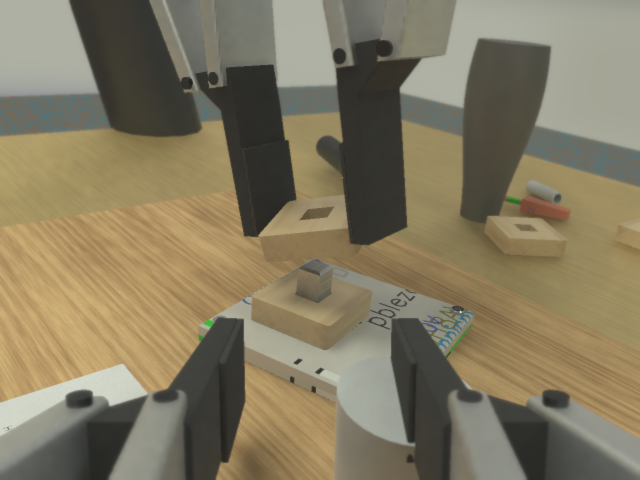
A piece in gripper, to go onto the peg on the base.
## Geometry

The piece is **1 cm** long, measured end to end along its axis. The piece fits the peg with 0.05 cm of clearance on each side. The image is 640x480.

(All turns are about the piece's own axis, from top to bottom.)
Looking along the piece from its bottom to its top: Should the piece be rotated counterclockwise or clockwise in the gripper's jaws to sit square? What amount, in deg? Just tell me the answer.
21° counterclockwise
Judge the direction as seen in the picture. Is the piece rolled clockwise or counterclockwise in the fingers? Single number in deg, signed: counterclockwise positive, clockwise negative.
21
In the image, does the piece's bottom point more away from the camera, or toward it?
away
